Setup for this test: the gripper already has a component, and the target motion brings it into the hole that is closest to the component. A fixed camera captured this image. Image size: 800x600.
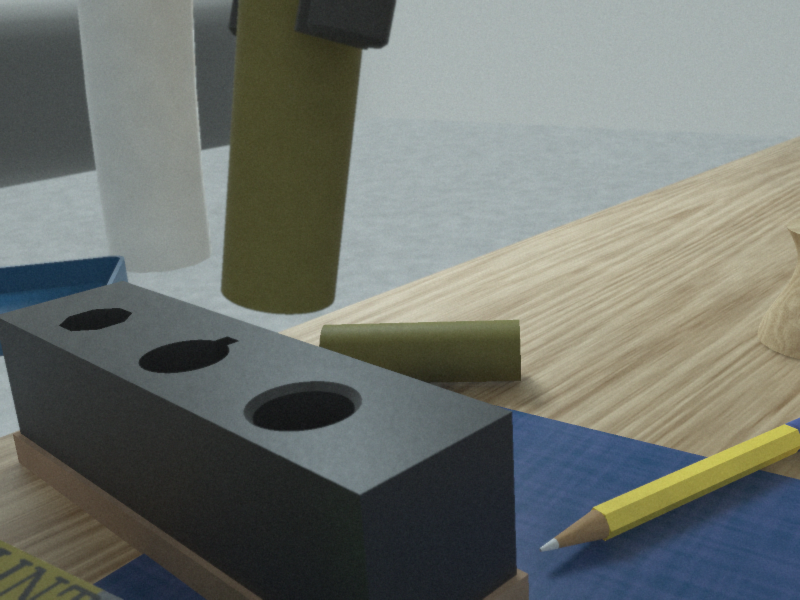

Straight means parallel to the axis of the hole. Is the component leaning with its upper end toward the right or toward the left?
Its upper end is leaning toward the right.

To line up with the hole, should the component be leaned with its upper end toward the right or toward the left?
Its upper end should be leaned toward the left.

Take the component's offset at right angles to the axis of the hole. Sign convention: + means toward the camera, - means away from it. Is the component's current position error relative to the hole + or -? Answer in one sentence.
The error is +.

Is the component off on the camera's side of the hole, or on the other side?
the camera's side

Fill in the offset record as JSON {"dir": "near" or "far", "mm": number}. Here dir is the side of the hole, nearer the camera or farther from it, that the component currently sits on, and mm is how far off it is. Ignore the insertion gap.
{"dir": "near", "mm": 17}

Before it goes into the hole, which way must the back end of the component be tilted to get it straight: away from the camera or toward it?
The back end must be tilted 4° away from the camera.

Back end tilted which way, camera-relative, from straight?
Toward the camera.

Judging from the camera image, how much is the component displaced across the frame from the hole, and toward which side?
3 mm toward the left

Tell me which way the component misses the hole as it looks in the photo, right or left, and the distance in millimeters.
Left, 3 millimeters
